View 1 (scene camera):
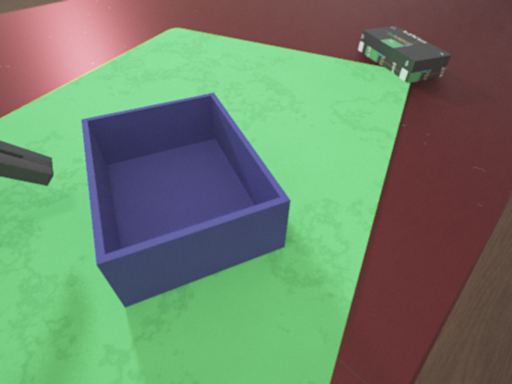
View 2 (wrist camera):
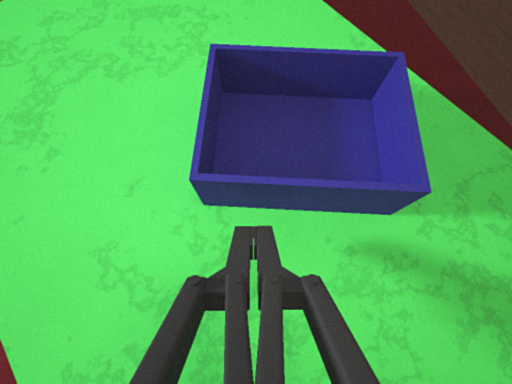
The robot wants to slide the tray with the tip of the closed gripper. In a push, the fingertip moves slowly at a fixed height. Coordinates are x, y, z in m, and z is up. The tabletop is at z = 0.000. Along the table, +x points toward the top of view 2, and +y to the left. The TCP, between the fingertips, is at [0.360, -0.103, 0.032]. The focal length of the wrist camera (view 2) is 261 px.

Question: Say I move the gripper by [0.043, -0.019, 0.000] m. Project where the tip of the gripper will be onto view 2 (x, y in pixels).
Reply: [287, 160]

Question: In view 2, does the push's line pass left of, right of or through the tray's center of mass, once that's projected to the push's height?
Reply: Through it

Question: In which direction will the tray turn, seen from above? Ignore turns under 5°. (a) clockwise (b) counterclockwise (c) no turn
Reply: c

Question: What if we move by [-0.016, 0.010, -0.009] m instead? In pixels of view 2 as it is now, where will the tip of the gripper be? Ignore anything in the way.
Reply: [235, 266]
